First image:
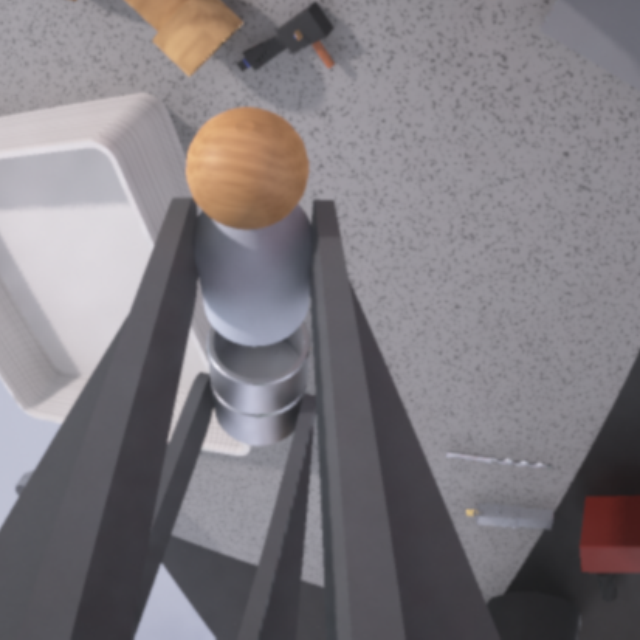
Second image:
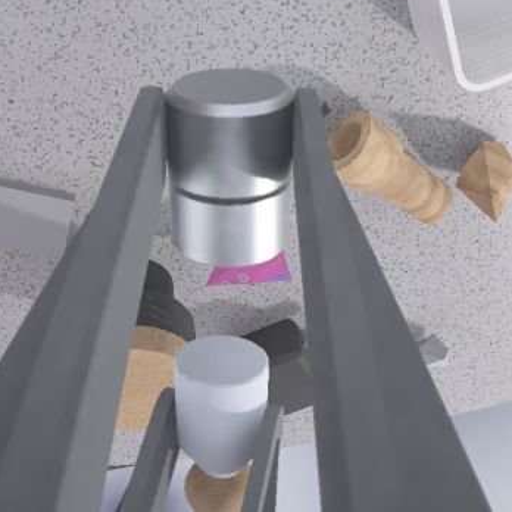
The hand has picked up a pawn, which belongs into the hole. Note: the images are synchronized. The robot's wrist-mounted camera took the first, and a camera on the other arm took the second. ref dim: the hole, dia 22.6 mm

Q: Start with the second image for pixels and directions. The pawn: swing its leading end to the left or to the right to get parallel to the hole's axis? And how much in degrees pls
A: Left, 1 degree
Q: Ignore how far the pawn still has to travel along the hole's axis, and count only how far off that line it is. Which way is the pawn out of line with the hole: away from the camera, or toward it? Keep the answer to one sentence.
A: It is out of line toward the camera.
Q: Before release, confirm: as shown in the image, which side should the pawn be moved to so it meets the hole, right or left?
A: Right
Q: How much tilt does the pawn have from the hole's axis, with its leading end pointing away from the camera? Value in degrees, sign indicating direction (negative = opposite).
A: 8
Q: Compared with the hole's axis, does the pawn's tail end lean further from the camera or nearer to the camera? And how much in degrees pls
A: Nearer, 8 degrees
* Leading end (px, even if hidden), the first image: (256, 299)
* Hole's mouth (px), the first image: (258, 340)
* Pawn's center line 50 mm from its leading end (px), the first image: (245, 136)
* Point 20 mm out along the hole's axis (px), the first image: (257, 290)
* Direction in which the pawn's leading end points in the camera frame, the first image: [0.04, 0.59, 0.81]
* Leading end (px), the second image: (221, 358)
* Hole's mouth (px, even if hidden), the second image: (230, 235)
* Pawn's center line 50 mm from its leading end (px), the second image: (221, 506)
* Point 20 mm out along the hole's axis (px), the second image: (231, 306)
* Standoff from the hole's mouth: 0.0284 m
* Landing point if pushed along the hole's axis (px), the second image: (219, 257)
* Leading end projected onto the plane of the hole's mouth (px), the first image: (257, 372)
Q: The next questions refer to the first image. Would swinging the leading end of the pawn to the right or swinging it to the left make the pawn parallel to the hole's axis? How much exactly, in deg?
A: Left, 1 degree
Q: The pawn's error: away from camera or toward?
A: Toward the camera.
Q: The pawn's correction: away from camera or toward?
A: Away from the camera.
